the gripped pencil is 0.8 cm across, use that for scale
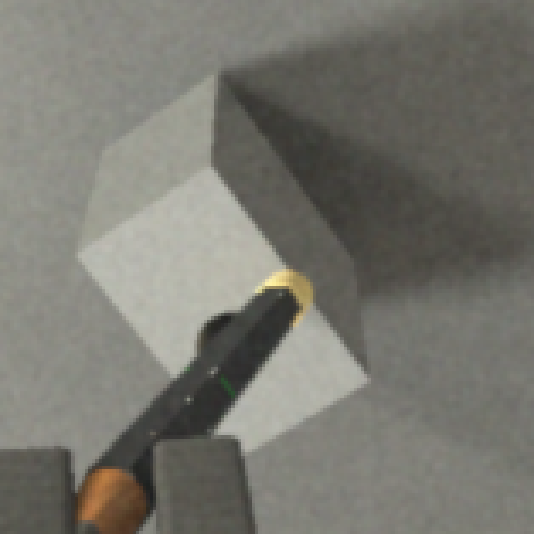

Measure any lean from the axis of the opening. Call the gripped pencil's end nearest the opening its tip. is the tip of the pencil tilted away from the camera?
yes

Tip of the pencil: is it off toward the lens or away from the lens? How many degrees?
Away from the lens, 14°

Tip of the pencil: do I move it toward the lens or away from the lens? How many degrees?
Toward the lens, 14°

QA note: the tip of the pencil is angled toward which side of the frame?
Right

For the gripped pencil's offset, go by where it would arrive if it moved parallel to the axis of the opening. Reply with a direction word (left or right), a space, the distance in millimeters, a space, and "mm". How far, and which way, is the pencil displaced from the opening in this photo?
right 9 mm

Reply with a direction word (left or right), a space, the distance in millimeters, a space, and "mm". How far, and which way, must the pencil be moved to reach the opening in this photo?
left 9 mm

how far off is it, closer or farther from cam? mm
closer, 11 mm

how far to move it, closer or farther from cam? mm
farther, 11 mm

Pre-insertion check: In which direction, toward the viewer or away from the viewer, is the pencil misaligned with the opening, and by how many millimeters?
Toward the viewer, 11 mm
